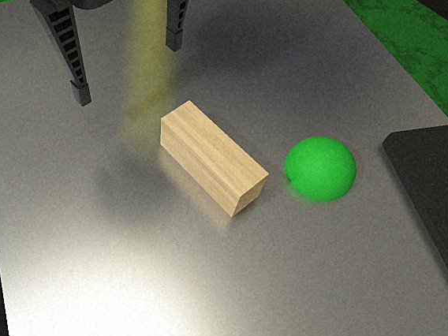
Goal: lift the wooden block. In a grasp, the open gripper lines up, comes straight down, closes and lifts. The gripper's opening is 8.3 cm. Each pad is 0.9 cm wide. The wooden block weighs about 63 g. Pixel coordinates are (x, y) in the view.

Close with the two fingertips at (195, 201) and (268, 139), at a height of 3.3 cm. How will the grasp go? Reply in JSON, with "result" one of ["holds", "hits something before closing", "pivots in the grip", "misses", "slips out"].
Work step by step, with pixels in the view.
Way in: clear.
The fingers overlap it by 0.5 cm from their tips.
Width at the pads: 3.0 cm
Once gripped, the pads press on it head-on.
Weight: about 63 g
Center of mass: (210, 157), 2.4 cm horizontally from the middle of where it's gripped
The pads can hold that.
Answer: {"result": "holds"}
